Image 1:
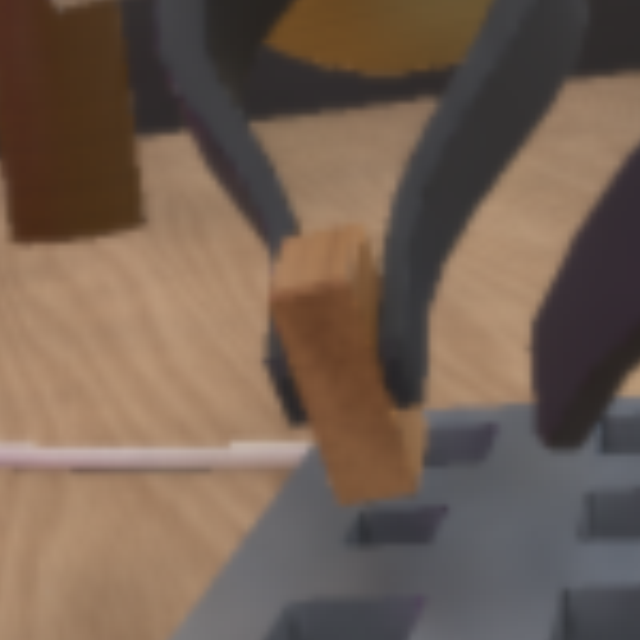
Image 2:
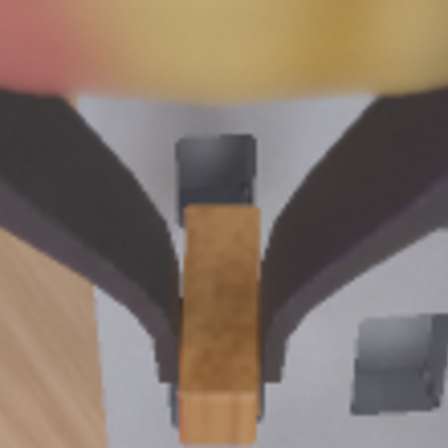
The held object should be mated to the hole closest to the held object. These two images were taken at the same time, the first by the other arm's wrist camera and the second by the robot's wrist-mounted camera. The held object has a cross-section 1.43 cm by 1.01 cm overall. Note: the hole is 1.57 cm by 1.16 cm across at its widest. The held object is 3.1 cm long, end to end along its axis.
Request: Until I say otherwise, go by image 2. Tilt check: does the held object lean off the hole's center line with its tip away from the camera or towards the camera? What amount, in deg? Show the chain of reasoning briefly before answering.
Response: Tip at [222, 233]
30 mm back along its center line: [218, 420]
If it were straight, that would be at [248, 371]
The difference has a component of 52.8 px away from the camera
At about 5.79 px/mm, that's 52.8 / 5.79 = 9.1 mm
Its tail end leans asin(9.1 / 30) = 18° that way, so its tip points towards the camera
Final answer: towards, 18°
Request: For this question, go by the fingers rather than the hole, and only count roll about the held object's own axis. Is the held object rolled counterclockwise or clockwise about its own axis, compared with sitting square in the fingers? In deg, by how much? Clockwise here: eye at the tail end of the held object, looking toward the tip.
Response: clockwise, 1°
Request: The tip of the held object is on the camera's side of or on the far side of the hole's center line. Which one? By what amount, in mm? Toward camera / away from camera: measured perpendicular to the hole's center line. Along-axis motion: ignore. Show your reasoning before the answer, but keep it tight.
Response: Image 2: tip at [222, 233], hole at [216, 182]
Image 1: tip at [384, 469], hole at [395, 526]
Let g be the gap along the axis, d the offset away from image 2's camera, and s the offset to the right in image 2
s ≈ -0.5 mm
In image 2 it looks 7.1 mm out along the axis: 0.54 g + 0.84 d = 7.1
In image 1 it looks 7.0 mm out along the axis: 0.96 g - 0.28 d - 0.01 s = 7.0
Solving: g = 8.2 mm, d = 3.2 mm
Final answer: far side, 3.2 mm
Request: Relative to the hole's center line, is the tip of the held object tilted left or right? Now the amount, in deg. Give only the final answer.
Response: right, 10°
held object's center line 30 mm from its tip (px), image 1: [315, 260]
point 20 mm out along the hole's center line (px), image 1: [378, 370]
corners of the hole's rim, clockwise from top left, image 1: [360, 510], [448, 505], [432, 542], [338, 547]
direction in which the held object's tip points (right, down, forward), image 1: [0.33, 0.83, 0.46]
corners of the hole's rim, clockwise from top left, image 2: [175, 137], [256, 133], [254, 225], [178, 229]
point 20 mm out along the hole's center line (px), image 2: [231, 263]
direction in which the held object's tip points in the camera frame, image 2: [0.02, -0.86, 0.51]
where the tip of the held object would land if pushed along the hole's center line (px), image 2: [216, 201]
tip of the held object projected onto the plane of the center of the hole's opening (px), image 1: [391, 533]
